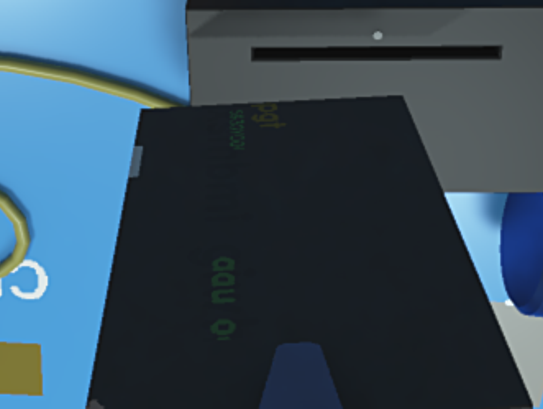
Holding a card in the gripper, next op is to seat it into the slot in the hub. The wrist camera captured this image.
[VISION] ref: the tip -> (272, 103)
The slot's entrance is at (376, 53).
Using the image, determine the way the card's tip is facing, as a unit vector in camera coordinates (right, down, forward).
[-0.07, -0.35, 0.93]
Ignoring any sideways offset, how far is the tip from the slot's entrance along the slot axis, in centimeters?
2.0 cm
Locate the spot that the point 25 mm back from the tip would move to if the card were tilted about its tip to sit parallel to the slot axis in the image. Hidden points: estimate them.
(271, 171)
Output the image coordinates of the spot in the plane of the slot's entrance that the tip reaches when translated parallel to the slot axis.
(273, 58)
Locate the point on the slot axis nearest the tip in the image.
(386, 97)
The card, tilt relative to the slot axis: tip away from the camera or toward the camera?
Away
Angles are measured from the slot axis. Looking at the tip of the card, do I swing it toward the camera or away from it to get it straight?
Toward
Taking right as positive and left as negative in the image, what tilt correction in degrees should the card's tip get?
4°
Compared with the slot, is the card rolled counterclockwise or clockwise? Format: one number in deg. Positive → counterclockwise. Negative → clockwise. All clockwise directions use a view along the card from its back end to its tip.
1
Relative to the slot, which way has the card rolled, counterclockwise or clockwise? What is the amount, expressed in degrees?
1° counterclockwise
